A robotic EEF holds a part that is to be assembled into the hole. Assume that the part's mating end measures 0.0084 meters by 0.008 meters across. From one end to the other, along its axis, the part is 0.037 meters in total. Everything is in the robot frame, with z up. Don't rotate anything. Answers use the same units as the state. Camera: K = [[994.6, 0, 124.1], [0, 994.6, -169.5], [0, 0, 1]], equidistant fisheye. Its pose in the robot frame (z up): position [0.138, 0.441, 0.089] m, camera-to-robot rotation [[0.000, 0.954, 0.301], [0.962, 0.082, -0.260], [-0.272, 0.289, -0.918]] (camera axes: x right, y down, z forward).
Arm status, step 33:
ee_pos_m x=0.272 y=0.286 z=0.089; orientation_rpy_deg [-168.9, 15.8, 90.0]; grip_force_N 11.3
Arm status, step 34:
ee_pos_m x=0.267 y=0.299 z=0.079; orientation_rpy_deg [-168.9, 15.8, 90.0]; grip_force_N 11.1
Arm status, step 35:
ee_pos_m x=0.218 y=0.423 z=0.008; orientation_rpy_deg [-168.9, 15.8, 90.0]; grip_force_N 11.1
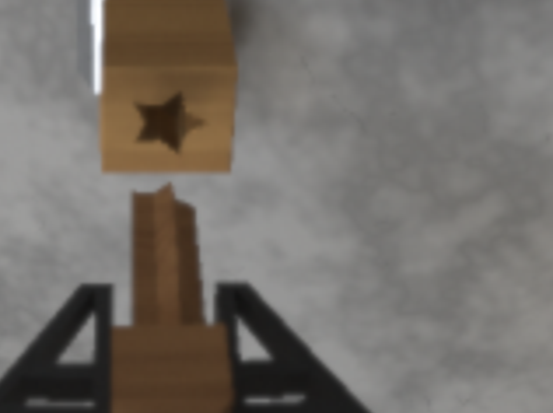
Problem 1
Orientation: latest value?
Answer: [-168.9, 15.8, 90.0]
